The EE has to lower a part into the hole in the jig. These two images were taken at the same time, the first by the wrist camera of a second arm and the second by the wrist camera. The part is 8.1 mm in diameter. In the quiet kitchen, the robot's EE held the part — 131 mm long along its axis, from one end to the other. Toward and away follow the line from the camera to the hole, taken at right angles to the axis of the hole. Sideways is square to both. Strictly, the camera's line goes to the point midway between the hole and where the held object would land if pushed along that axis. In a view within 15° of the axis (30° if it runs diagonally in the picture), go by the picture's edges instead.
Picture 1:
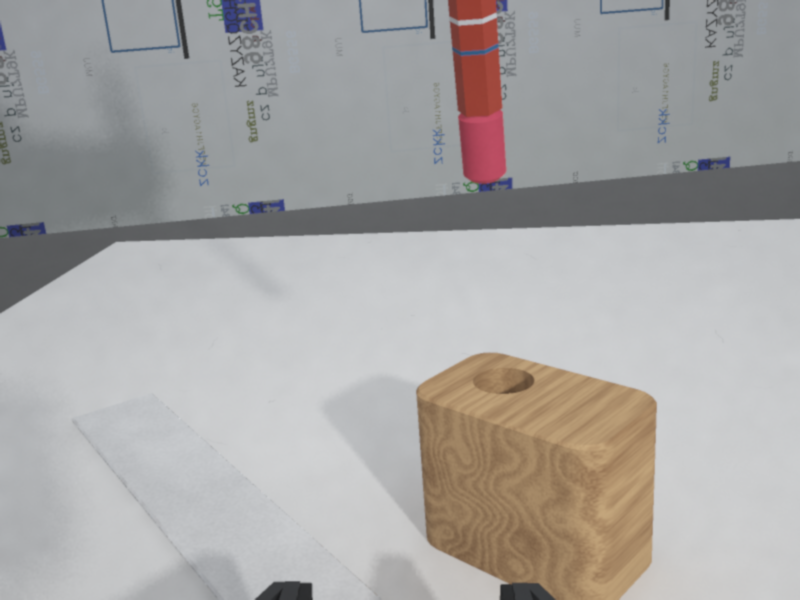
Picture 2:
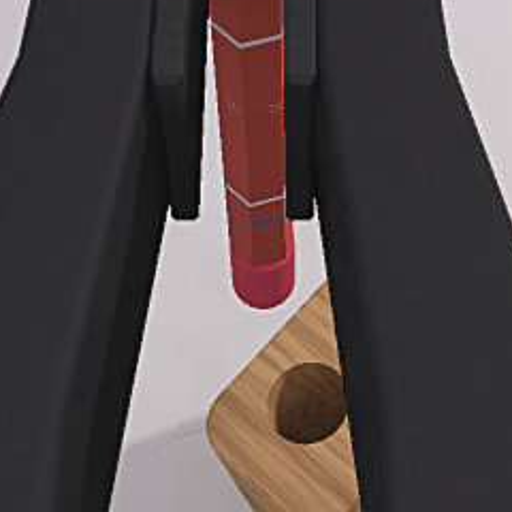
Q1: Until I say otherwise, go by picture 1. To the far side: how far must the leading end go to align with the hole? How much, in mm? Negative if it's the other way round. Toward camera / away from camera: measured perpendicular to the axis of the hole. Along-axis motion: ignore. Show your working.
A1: Picture 1: leading end at (485, 176), hole at (503, 380)
Picture 2: leading end at (263, 282), hole at (308, 402)
Let g be the gap along the axis, d the offset away from picture 1's camera, and s the offset to the right in picture 1
s ≈ -2.2 mm
In picture 1 it looks 38.1 mm out along the axis: 0.9 g + 0.43 d = 38.1
In picture 2 it looks 1.7 mm across the axis (right is positive): -0.85 d + 0.53 s = 1.7
Solving: g = 43.9 mm, d = -3.4 mm
Final answer: 3.4
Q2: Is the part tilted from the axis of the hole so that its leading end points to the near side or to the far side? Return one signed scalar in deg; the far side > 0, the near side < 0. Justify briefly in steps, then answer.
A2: If it were straight, the part would be seen about 78° from end-on
It's seen about 66° from end-on
Its tail end leans 78 - 66 = 12° to the near side, so its leading end points to the far side
Final answer: 12
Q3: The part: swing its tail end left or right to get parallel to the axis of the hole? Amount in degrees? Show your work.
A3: Leading end at (485, 176)
20 mm back along its center line: (477, 71)
If it were straight, that would be at (480, 66)
The difference has a component of 3.8 px left
At about 5.66 px/mm, that's 3.8 / 5.66 = 0.7 mm
Its tail end leans asin(0.7 / 20) = 2° that way, so its leading end points right
Final answer: Right, 2°
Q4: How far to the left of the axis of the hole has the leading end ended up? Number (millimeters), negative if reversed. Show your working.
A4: Leading end at (485, 176), hole at (503, 380)
Gap along the axis ≈ 43.8 mm
Pushed straight in, it lands at (493, 387)
Its miss has a component of 10.6 px left
Scale that way ≈ 4.87 px/mm
Offset = 10.6 / 4.87 = 2.2 mm
Final answer: 2.2
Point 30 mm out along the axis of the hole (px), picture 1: (498, 241)
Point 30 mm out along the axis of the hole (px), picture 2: (264, 313)
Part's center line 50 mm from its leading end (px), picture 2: (254, 79)
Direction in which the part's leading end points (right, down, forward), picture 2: [0.00, 0.62, 0.79]
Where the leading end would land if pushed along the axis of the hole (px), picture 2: (328, 417)
